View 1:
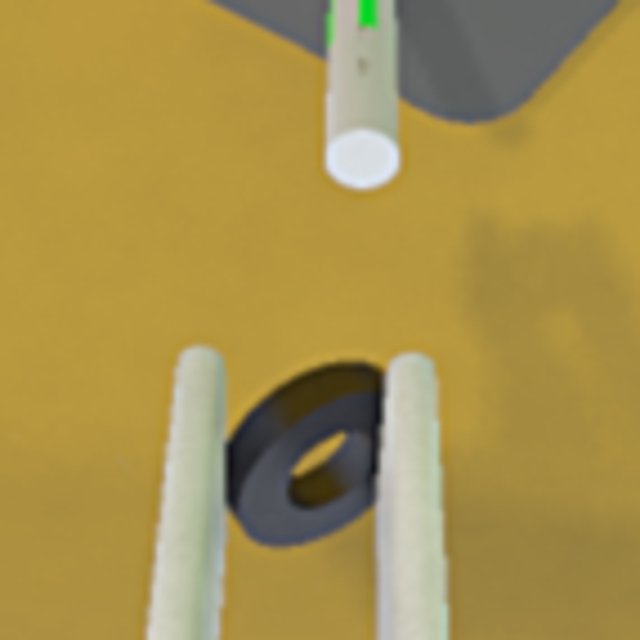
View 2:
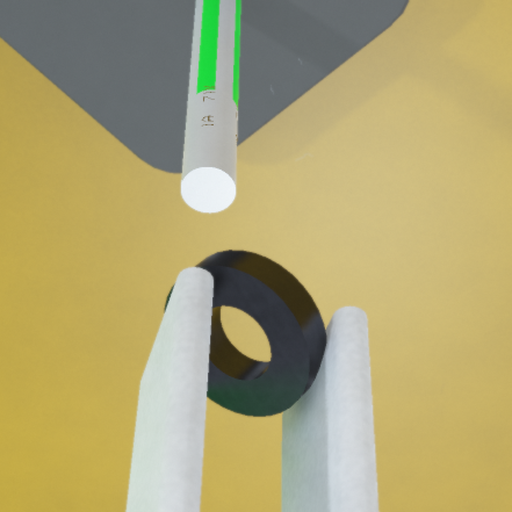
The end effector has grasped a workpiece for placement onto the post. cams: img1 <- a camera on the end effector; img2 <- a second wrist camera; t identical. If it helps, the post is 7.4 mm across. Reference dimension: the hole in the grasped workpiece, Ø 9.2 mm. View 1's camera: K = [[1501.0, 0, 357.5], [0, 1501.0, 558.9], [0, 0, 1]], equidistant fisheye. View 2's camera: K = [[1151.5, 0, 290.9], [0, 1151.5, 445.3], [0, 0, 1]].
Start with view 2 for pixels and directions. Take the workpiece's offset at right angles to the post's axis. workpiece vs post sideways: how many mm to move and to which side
6 mm, left

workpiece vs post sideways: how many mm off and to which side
6 mm, right

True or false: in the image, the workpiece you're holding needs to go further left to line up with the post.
True

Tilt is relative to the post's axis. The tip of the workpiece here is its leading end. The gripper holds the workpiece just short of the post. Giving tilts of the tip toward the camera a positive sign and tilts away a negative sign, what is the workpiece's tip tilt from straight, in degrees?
-10°

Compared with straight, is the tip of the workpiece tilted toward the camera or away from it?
The tip is tilted 10° away from the camera.

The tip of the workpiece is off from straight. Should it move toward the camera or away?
toward

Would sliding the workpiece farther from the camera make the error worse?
No

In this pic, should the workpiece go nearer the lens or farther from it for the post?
Farther

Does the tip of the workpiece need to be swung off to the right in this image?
No.

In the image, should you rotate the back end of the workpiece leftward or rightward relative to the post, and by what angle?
Rightward, 30°

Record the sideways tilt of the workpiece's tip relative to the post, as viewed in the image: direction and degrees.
Right, 30°
